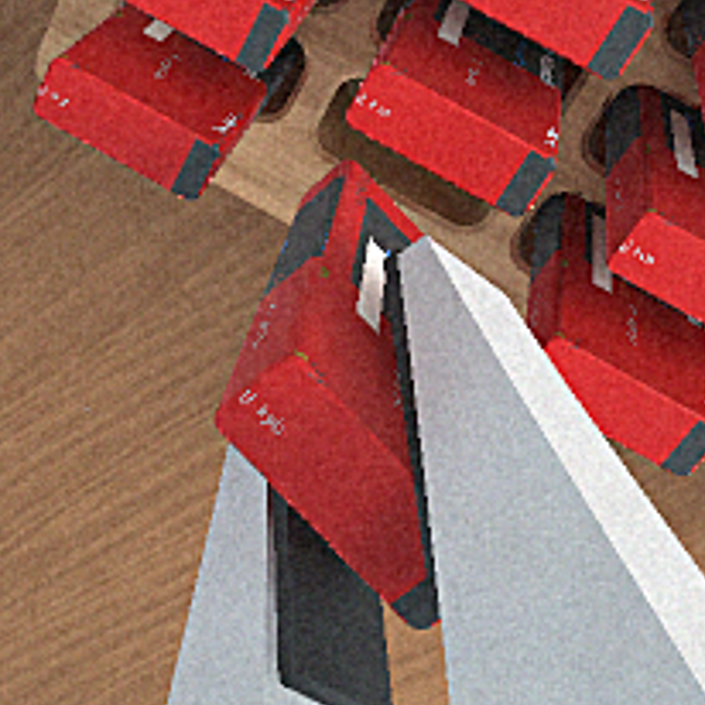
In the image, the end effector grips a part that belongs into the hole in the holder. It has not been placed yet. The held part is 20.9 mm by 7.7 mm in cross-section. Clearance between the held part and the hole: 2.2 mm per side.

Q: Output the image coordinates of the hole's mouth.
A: [411, 155]

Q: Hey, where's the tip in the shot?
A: [388, 247]

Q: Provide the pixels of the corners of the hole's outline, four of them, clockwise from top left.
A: [347, 70], [521, 166], [473, 238], [306, 144]

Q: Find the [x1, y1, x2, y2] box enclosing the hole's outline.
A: [306, 70, 521, 238]

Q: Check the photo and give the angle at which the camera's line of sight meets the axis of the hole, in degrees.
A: 23.5 degrees

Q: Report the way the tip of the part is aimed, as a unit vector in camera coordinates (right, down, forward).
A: [0.15, -0.25, 0.96]

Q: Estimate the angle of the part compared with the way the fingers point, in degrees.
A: 25.0 degrees

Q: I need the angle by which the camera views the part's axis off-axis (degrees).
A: 17.7 degrees

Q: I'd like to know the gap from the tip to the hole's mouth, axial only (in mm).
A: 30 mm

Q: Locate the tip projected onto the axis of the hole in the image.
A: [373, 257]

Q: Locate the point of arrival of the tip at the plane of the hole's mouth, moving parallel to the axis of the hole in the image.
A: [423, 145]

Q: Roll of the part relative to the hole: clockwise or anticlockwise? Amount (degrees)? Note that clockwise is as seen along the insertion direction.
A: Clockwise, 18.7 degrees

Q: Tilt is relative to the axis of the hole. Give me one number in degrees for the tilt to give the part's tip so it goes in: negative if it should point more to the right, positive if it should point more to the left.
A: -3.5°

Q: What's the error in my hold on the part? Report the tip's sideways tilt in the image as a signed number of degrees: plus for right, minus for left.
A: -3.5°

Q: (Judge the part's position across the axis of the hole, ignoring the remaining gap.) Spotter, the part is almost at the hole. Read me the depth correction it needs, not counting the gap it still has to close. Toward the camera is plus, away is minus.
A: -2 mm

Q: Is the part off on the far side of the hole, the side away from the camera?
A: No

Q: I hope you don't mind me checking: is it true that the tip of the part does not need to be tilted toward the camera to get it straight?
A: No

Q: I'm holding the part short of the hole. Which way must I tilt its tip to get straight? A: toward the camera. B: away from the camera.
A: A
